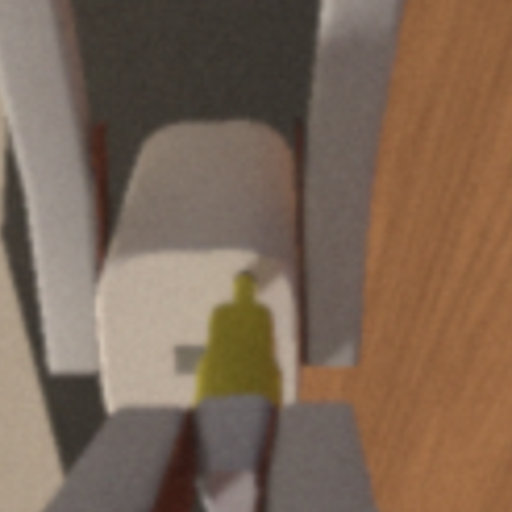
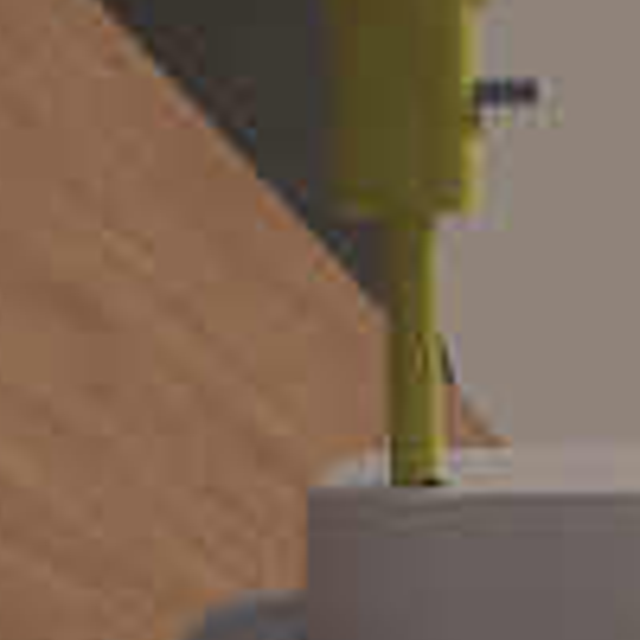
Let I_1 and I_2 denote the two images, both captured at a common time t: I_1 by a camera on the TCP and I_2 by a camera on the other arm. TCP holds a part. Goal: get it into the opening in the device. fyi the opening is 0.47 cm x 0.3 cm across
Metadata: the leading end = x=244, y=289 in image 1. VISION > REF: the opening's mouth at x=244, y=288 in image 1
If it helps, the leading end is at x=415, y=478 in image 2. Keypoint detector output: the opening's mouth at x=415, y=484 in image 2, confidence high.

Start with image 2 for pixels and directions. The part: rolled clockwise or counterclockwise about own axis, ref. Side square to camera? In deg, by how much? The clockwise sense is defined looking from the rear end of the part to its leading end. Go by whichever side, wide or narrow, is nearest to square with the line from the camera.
Unclear from this view: somewhere between 29° clockwise and 10° counterclockwise. I'd look again from closer, or from another side.
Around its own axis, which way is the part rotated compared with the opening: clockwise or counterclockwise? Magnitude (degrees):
Hard to tell from this view: probably between 10° clockwise and 21° counterclockwise. A closer look or another angle would help.
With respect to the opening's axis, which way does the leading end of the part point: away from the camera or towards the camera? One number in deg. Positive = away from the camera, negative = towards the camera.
0
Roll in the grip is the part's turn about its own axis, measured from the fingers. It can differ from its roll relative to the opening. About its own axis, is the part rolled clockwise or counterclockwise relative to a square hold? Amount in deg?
Can't tell exactly from this view: probably between 8° clockwise and 23° counterclockwise. A closer look or another angle would help.
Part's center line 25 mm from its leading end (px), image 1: x=240, y=368
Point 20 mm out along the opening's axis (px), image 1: x=241, y=349
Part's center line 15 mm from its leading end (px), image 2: x=410, y=217
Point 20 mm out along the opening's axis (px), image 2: x=408, y=136
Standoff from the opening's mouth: 0 mm
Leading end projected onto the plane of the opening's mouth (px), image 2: x=415, y=484
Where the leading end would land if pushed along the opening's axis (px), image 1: x=244, y=288
